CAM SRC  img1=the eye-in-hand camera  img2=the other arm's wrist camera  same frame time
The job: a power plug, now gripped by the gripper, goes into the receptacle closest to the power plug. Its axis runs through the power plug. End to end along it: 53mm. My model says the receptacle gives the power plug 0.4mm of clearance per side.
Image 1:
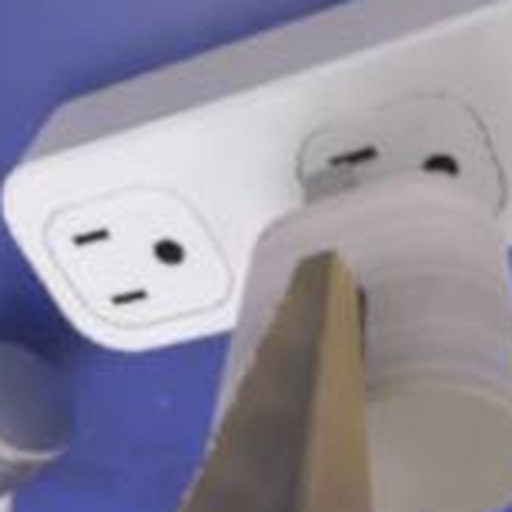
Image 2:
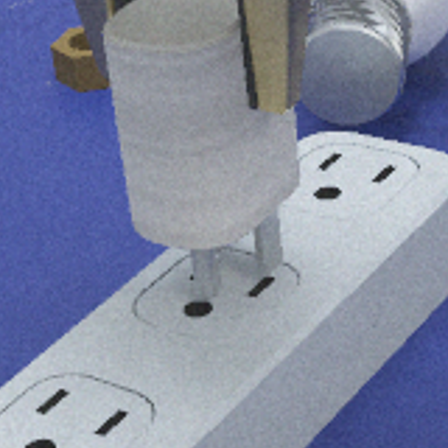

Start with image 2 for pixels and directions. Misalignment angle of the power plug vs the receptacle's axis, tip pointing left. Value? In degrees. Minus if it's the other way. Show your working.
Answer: Tip at (226, 276)
50 mm back along its center line: (195, 23)
If it were straight, that would be at (195, 23)
The difference has a component of 0.0 px right
At about 6.06 px/mm, that's 0.0 / 6.06 = 0.0 mm
Its tail end leans asin(0.0 / 50) = 0° that way
Answer: 0

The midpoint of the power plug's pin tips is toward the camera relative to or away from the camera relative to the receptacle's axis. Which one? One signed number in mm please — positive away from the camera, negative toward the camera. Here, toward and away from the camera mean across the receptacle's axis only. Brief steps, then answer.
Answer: Image 2: tip at (226, 276), receptacle at (216, 292)
Image 1: tip at (379, 193), receptacle at (402, 182)
Let g be the gap along the axis, d the offset away from image 2's camera, and s the offset to the right in image 2
s ≈ 2.2 mm
In image 2 it looks 2.6 mm out along the axis: 0.84 g + 0.55 d = 2.6
In image 1 it looks -3.3 mm across the axis (right is positive): -0.52 d - 0.85 s = -3.3
Solving: g = 1.3 mm, d = 2.7 mm
Answer: 2.7

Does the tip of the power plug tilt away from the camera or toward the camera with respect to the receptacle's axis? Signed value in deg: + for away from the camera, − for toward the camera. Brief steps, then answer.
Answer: If it were straight, the power plug would be seen about 57° from end-on
It's seen about 58° from end-on
Its tail end leans 58 - 57 = 1° away from the camera, so its tip points toward the camera
Answer: -1

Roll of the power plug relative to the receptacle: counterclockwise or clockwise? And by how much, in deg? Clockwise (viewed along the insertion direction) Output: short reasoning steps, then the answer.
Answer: Across its tip, its midline runs from (194, 268) to (259, 285)
Matched to the receptacle, that would run from (195, 267) to (259, 286)
So it's rolled about 2° counterclockwise
Answer: 2° counterclockwise

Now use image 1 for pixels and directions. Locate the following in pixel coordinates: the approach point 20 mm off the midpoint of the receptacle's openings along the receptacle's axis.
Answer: (404, 264)

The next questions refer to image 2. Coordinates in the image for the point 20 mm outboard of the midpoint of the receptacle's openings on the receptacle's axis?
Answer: (204, 197)

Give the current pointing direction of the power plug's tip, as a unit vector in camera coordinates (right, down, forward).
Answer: [0.12, 0.83, 0.55]

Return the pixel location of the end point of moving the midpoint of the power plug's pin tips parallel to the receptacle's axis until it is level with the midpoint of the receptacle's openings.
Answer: (227, 283)

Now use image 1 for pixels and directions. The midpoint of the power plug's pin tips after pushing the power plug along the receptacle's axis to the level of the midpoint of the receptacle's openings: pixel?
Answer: (380, 188)
